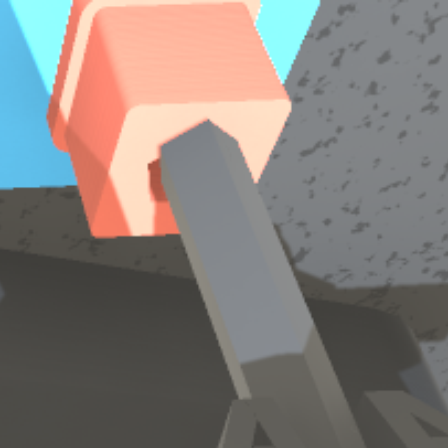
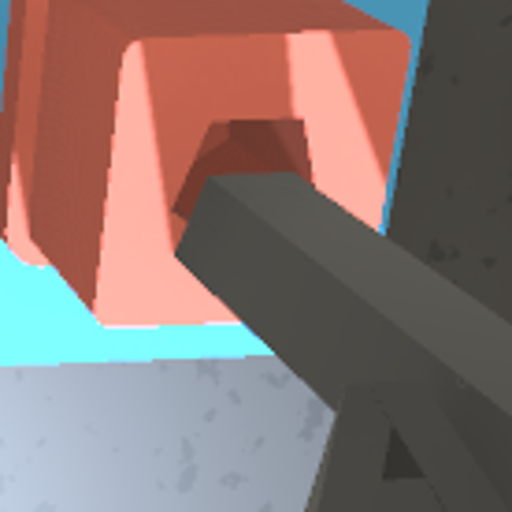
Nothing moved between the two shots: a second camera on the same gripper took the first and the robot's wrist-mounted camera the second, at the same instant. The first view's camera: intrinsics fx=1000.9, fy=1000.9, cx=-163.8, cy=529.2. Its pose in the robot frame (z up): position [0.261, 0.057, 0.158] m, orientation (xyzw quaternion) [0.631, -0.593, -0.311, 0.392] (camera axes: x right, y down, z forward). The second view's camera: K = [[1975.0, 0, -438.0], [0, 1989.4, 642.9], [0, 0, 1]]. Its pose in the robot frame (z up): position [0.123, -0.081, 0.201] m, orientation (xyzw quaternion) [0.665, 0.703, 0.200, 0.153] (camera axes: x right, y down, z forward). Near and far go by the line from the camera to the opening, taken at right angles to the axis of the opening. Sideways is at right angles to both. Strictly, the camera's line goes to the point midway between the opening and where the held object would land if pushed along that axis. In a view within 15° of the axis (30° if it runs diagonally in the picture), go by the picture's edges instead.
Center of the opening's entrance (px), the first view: [185, 173]
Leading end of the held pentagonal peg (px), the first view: [194, 153]
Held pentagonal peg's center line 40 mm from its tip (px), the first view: [281, 377]
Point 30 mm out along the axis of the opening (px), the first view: [240, 327]
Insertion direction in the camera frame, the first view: [-0.07, -0.86, 0.50]
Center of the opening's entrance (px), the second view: [248, 183]
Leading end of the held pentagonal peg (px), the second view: [243, 231]
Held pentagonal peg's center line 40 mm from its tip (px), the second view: [439, 395]
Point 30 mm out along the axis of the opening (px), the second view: [400, 306]
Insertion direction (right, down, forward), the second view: [-0.05, -0.48, 0.87]
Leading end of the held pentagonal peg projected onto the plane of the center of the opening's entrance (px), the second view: [241, 230]
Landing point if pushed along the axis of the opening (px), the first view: [193, 151]
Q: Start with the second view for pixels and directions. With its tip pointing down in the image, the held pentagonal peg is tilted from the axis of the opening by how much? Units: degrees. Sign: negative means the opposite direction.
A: +2
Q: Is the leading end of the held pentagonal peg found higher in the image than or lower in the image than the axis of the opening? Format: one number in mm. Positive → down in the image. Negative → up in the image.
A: +3.9
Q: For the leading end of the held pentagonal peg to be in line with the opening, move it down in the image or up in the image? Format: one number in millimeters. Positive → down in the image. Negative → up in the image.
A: -3.9
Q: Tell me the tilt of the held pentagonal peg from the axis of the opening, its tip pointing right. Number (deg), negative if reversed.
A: +2
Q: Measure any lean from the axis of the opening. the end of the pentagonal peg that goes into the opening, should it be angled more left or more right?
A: left
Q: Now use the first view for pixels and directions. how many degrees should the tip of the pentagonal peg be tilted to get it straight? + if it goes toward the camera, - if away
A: -3°
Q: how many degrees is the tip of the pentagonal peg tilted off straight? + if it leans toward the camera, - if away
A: +3°
